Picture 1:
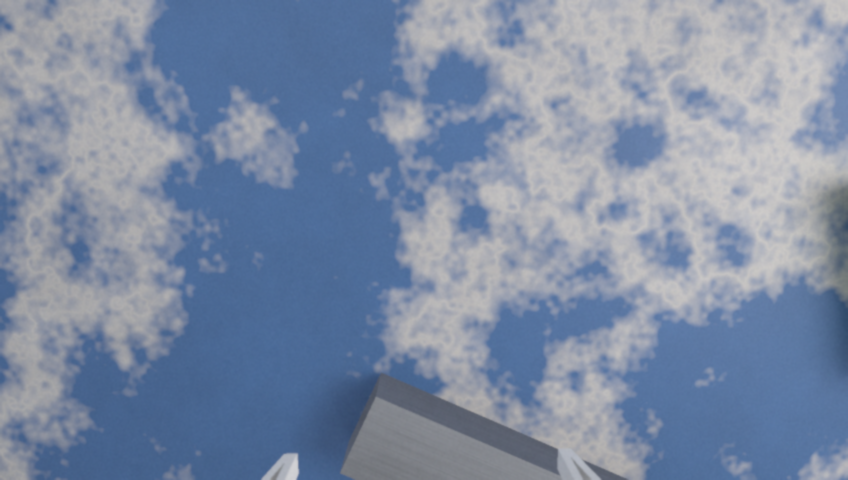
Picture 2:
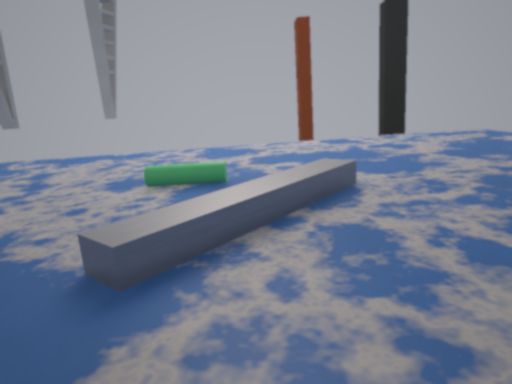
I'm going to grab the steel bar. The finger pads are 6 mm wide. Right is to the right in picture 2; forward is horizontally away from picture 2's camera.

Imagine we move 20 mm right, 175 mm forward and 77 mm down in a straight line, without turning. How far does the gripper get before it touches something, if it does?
About 154 mm
